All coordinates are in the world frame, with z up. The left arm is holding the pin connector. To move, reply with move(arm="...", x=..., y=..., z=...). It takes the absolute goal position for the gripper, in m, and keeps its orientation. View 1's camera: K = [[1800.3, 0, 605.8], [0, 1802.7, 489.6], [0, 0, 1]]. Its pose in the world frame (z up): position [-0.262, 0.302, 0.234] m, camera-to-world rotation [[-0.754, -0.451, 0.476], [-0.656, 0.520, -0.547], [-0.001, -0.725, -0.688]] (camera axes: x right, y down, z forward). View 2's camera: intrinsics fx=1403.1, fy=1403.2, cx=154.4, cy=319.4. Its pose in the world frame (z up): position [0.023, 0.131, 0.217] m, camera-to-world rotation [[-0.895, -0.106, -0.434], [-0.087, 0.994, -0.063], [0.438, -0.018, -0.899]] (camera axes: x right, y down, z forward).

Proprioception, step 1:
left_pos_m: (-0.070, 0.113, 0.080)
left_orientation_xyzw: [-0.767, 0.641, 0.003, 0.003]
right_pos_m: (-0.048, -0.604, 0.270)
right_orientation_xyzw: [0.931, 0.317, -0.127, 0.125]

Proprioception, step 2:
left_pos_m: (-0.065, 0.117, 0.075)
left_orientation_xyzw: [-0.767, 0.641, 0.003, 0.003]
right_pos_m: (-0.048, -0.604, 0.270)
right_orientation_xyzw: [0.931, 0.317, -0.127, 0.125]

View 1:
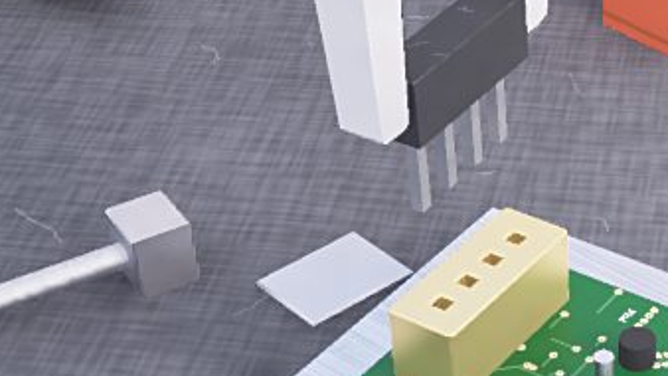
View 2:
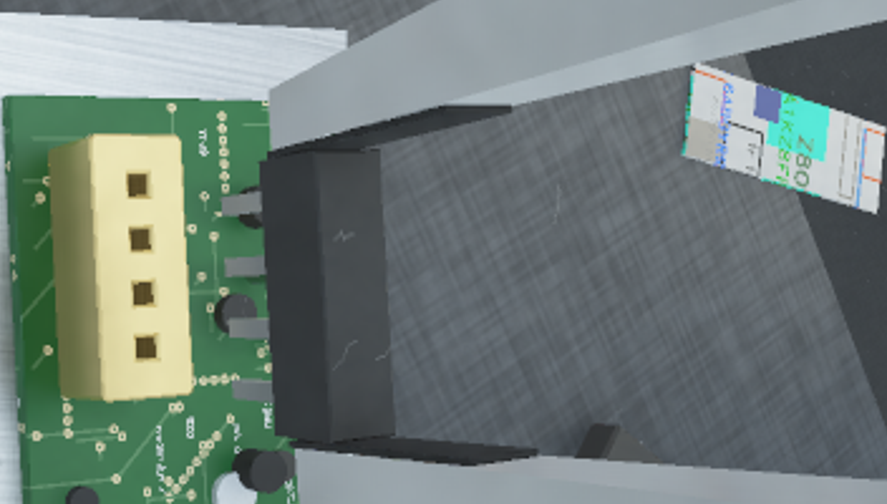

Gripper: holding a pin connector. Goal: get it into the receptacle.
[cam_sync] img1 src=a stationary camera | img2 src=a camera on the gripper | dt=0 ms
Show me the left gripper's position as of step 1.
(-0.070, 0.113, 0.080)
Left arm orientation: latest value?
[-0.767, 0.641, 0.003, 0.003]
